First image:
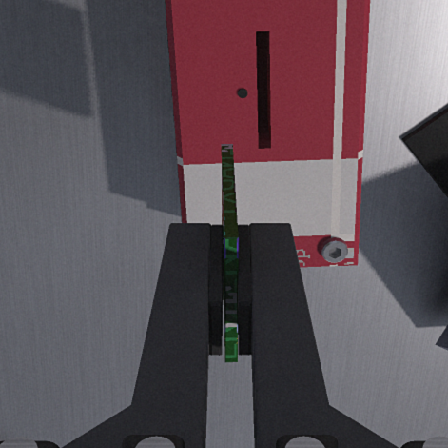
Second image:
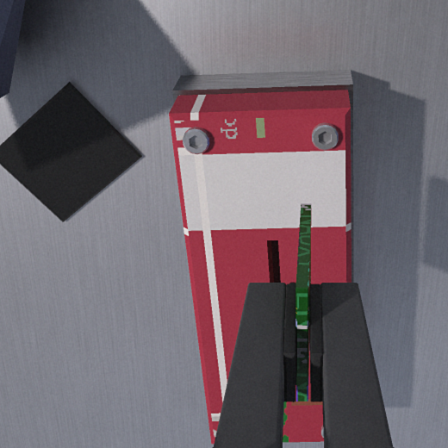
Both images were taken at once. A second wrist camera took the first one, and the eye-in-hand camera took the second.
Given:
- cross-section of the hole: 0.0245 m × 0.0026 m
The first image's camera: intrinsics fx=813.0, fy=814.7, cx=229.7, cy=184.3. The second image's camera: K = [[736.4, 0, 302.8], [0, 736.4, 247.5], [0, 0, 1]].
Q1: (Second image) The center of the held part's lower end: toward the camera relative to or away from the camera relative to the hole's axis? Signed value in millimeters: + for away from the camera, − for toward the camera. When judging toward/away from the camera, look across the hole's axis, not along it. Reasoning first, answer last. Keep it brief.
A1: The second image: leading end at [306, 255], hole at [275, 286]
The first image: leading end at [227, 200], hole at [263, 92]
Let g be the gap along the axis, d the offset away from the second image's camera, and s the offset to the right in the second image
s ≈ 6.4 mm
In the second image it looks -6.8 mm out along the axis: 0.53 g + 0.85 d - 0.03 s = -6.8
In the first image it looks 19.4 mm out along the axis: 0.38 g - 0.91 d - 0.16 s = 19.4
Solving: g = 14.1 mm, d = -16.6 mm
Final answer: -16.6
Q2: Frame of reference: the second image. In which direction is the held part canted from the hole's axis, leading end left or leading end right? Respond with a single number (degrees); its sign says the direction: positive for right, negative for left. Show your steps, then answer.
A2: Leading end at [306, 255]
30 mm back along its center line: [302, 340]
If it were straight, that would be at [305, 340]
The difference has a component of 2.5 px left
At about 5.79 px/mm, that's 2.5 / 5.79 = 0.4 mm
Its tail end leans asin(0.4 / 30) = 1° that way, so its leading end points right
Final answer: 1
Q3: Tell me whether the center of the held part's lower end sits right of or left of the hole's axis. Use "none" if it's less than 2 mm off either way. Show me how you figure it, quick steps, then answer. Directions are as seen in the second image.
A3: Leading end at [306, 255], hole at [275, 286]
Gap along the axis ≈ 14.1 mm
Pushed straight in, it lands at [306, 224]
Its miss has a component of 27.9 px right
Scale that way ≈ 4.34 px/mm
Offset = 27.9 / 4.34 = 6.4 mm
Final answer: right
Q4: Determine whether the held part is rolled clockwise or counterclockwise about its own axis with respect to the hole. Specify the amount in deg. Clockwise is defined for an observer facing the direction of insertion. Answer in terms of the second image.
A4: clockwise, 2 deg
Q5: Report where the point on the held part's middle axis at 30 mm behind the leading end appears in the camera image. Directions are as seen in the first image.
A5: [231, 295]
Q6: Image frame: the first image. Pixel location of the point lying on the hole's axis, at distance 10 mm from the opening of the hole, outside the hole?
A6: [266, 112]
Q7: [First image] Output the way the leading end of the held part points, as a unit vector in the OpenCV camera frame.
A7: [-0.02, -0.48, 0.88]
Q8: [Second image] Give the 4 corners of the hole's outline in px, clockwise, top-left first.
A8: [266, 240], [278, 240], [283, 328], [272, 328]
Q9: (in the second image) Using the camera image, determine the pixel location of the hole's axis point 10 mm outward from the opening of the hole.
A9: [273, 309]
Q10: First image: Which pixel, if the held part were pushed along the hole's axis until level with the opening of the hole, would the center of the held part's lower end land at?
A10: [226, 166]
